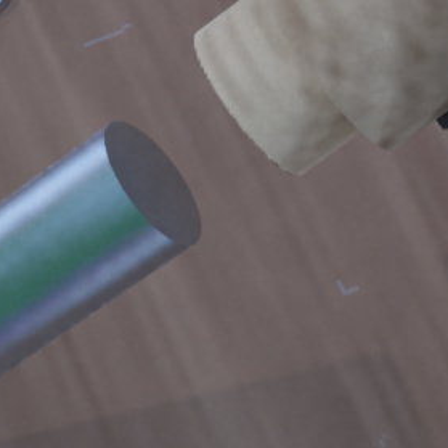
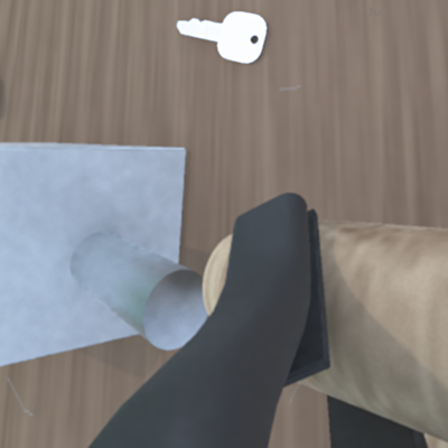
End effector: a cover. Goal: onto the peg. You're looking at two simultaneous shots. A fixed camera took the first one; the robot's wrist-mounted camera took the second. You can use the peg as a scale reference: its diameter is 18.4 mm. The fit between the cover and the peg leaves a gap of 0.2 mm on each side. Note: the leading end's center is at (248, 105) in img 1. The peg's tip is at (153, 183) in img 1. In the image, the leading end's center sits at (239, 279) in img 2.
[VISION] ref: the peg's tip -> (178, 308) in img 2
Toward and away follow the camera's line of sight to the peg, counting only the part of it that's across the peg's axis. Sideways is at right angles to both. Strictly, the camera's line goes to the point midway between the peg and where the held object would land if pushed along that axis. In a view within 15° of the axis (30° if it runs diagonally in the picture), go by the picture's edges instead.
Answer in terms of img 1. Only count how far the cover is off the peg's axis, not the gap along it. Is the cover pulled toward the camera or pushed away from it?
pushed

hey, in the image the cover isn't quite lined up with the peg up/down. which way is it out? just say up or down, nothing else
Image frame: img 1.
up

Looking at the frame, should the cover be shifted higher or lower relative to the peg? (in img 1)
Lower

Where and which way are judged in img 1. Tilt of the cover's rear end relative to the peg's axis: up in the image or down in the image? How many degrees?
Up, 1.3°

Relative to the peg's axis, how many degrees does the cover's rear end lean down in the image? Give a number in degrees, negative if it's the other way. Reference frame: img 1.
-1.3

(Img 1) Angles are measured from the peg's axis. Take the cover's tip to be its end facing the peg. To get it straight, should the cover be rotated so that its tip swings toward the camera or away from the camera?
Away from the camera

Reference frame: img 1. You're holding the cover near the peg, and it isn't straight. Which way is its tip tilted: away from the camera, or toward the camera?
toward

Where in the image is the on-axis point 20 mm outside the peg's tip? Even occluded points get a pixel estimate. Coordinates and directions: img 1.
(276, 96)

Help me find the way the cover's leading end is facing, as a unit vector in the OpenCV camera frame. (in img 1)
[-0.81, 0.55, 0.22]

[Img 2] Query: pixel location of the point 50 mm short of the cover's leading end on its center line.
(413, 318)

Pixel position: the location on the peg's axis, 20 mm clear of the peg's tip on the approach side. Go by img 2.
(219, 334)

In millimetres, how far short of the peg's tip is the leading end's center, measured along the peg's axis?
11.8 mm

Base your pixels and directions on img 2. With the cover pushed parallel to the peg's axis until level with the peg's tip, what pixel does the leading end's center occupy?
(215, 269)

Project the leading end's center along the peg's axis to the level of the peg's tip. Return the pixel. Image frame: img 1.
(179, 153)

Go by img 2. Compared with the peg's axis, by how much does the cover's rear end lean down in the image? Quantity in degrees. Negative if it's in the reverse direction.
-6.2

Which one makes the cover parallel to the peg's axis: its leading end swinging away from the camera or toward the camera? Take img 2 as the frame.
Away

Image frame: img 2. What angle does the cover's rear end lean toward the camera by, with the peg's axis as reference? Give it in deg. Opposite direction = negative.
-1.9
